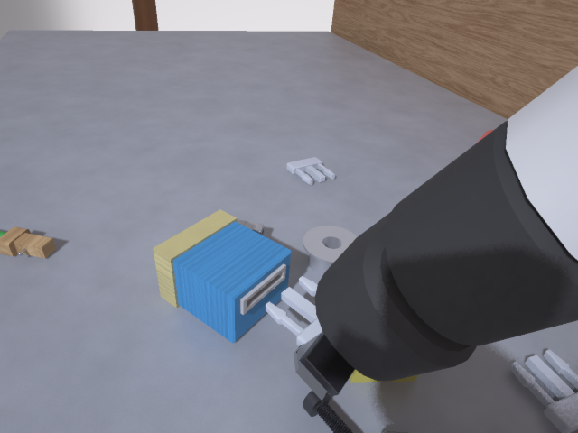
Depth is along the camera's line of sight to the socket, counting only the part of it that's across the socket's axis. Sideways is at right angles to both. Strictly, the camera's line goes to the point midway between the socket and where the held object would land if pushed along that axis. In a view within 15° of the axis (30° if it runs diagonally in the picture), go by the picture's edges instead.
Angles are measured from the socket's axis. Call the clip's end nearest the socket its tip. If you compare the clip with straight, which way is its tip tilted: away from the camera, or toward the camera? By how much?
Away from the camera, 5 degrees
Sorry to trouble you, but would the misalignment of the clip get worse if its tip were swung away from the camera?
Yes
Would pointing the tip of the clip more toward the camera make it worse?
No
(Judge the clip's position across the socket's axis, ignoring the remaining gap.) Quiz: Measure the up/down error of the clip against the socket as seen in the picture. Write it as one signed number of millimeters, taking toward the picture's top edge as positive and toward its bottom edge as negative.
+4 mm
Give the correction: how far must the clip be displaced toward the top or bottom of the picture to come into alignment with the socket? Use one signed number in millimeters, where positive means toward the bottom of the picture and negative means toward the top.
+4 mm
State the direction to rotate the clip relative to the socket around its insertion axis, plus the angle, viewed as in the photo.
clockwise, 6°
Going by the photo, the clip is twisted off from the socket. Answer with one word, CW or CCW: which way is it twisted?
CCW
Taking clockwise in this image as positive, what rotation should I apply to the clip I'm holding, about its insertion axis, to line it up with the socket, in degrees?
+6°
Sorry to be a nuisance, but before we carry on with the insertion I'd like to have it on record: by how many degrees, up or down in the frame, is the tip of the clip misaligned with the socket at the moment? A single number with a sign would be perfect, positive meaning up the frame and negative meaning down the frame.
+6°
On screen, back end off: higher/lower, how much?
Lower, 6°
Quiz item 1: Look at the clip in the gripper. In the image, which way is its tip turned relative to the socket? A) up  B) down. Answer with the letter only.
A
